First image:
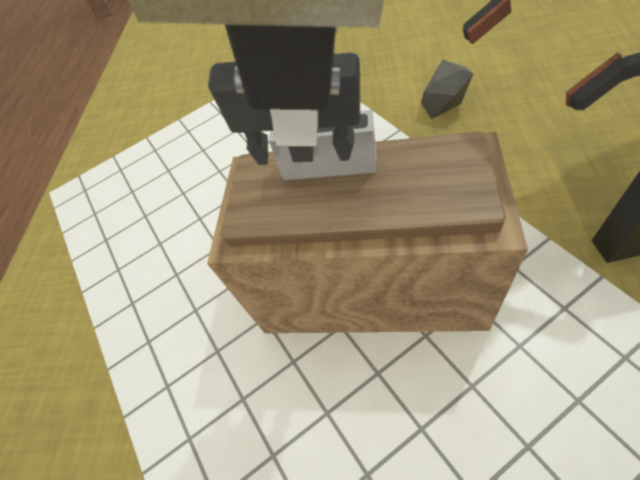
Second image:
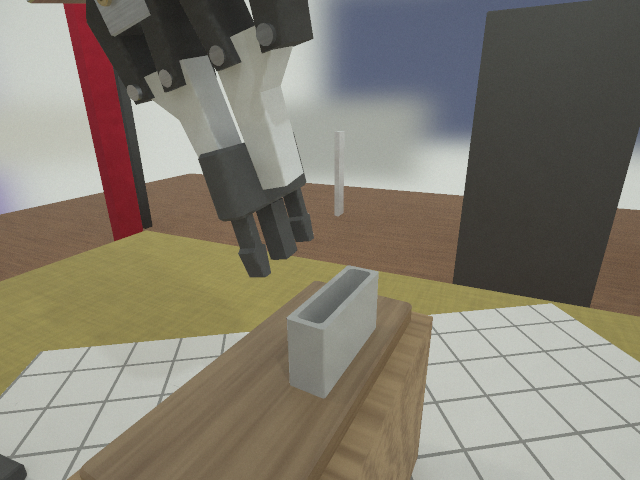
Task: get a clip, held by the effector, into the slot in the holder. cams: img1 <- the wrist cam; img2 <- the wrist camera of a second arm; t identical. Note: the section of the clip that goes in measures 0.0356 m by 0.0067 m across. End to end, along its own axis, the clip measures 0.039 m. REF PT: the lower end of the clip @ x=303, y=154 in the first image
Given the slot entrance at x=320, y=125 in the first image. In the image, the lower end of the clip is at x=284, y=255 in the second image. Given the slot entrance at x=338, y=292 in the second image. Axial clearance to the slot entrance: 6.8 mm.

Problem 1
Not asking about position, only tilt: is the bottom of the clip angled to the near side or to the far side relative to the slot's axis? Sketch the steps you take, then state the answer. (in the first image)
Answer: If it were straight, the clip would be seen about 47° from end-on
It's seen about 34° from end-on
Its tail end leans 47 - 34 = 13° to the near side, so its bottom points to the far side
So: far side
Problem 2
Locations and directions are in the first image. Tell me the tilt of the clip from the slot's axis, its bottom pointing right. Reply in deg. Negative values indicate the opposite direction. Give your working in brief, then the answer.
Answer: Bottom at x=303, y=154
10 mm back along its center line: x=299, y=137
If it were straight, that would be at x=297, y=132
The difference has a component of 1.1 px right
At about 3.07 px/mm, that's 1.1 / 3.07 = 0.4 mm
Its tail end leans asin(0.4 / 10) = 2° that way, so its bottom points left
So: -2
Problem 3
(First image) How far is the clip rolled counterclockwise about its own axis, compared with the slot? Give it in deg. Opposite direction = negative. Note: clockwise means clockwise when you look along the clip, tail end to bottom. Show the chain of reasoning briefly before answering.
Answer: Across its bottom, its midline runs from x=258, y=157 to x=349, y=152
Matched to the slot, that would run from x=258, y=156 to x=349, y=153
So it's rolled about 1° counterclockwise
So: 1
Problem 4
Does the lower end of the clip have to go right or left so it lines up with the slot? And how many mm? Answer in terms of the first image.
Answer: 8.7 mm right
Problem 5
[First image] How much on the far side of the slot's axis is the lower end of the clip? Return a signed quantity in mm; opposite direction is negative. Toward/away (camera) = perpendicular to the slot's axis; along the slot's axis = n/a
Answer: -20.8
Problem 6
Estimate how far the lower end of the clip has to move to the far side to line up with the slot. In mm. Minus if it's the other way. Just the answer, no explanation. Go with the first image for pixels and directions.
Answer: 20.8
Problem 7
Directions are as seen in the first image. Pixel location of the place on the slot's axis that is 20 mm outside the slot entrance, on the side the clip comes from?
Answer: x=310, y=80
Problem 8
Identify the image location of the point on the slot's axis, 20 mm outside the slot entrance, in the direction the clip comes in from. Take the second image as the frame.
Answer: x=338, y=231
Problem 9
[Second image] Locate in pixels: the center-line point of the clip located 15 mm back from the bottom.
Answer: x=272, y=214
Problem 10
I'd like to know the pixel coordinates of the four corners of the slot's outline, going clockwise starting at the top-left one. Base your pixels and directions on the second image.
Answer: x=295, y=316, x=350, y=268, x=372, y=272, x=321, y=324
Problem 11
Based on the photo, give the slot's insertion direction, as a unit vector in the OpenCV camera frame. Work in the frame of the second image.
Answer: [0.01, 0.94, 0.34]
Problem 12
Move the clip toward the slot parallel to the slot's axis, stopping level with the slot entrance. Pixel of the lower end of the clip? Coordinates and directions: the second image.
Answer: x=285, y=273
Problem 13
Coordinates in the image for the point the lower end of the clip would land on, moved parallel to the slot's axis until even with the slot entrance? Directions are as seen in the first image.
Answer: x=307, y=168
